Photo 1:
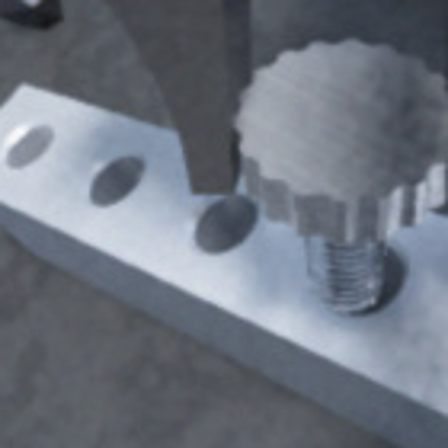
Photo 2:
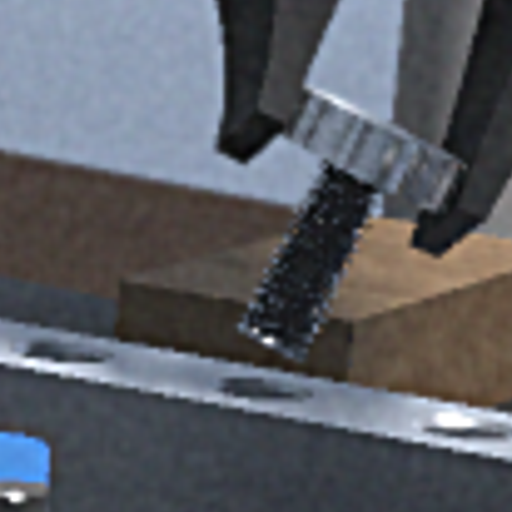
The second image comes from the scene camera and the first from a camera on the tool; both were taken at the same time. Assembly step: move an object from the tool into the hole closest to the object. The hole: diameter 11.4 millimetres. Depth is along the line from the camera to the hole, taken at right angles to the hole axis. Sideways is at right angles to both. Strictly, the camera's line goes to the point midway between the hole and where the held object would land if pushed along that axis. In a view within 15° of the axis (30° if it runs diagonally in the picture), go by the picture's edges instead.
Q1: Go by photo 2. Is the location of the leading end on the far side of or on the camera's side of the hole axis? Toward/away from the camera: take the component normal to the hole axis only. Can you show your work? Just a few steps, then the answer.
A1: Photo 2: leading end at (270, 344), hole at (260, 389)
Photo 1: leading end at (345, 281), hole at (363, 274)
Let g be the gap along the axis, d the offset away from photo 2's camera, and s the offset to the right in photo 2
s ≈ 0.7 mm
In photo 2 it looks 5.7 mm out along the axis: 0.98 g + 0.2 d = 5.7
In photo 1 it looks -2.4 mm across the axis (right is positive): 0.59 d + 0.8 s = -2.4
Solving: g = 6.8 mm, d = -5.0 mm
Final answer: Camera's side
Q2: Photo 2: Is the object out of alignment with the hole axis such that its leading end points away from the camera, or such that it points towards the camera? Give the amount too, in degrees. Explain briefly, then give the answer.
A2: If it were straight, the object would be seen about 79° from end-on
It's seen about 85° from end-on
Its back end leans 85 - 79 = 6° away from the camera, so its leading end points towards the camera
Final answer: Towards, 6°
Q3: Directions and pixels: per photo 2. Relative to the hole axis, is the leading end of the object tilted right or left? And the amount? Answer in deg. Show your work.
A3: Leading end at (270, 344)
30 mm back along its center line: (377, 128)
If it were straight, that would be at (292, 106)
The difference has a component of 87.1 px right
At about 8.08 px/mm, that's 87.1 / 8.08 = 10.8 mm
Its back end leans asin(10.8 / 30) = 21° that way, so its leading end points left
Final answer: Left, 21°
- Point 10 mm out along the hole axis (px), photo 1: (337, 235)
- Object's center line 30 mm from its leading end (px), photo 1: (347, 118)
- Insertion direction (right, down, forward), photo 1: [0.36, 0.67, 0.65]
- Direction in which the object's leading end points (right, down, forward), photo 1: [-0.01, 0.74, 0.67]
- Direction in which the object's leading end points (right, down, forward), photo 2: [-0.44, 0.89, 0.12]
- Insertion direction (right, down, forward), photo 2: [-0.09, 0.97, 0.21]
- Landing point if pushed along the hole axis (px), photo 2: (265, 398)
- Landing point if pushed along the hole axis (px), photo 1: (363, 307)
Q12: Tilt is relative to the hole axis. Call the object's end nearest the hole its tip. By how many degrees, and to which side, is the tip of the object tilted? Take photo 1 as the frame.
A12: 20° to the left
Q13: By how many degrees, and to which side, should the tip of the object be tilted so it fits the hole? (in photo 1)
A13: 20° to the right
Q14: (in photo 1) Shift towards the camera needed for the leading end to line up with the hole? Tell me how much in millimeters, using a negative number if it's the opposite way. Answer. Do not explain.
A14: -4.4
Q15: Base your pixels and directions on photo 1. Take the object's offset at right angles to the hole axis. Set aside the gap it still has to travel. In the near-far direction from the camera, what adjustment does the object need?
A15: Move it farther from the camera.
